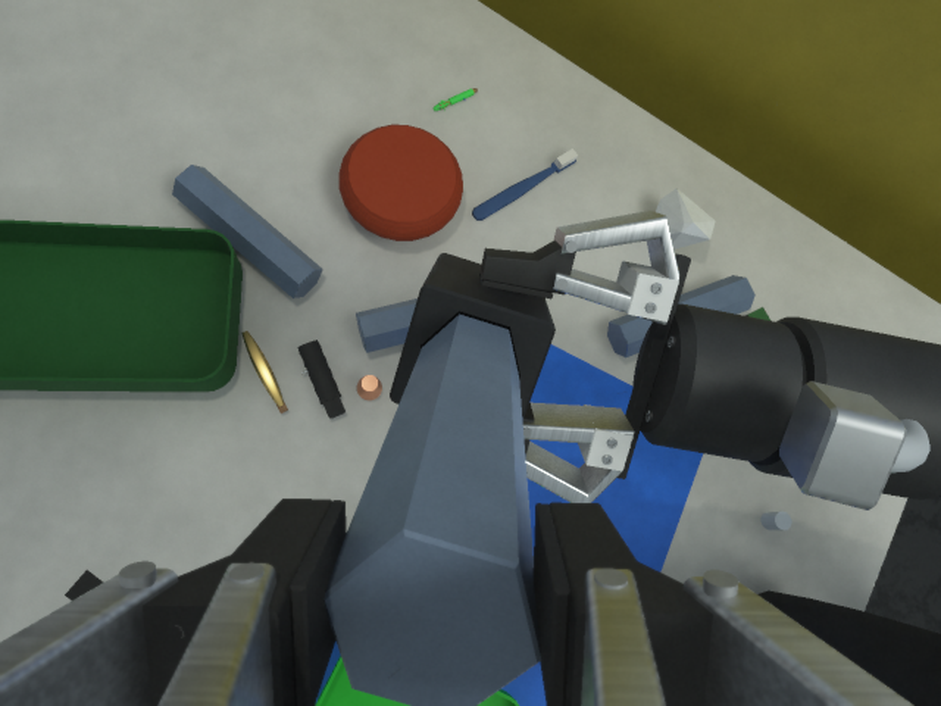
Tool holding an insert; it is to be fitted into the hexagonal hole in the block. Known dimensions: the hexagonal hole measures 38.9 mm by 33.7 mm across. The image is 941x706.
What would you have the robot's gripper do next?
It's lined up and straight, so guide it straight in.
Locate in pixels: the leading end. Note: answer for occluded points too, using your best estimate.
(470, 362)
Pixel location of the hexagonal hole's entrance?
(470, 361)
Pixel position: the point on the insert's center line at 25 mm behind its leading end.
(467, 385)
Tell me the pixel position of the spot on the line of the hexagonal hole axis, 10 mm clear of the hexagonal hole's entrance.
(469, 369)
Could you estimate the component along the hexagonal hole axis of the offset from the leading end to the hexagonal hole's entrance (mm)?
0.7
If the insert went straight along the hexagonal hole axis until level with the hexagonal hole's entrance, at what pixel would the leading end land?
(471, 361)
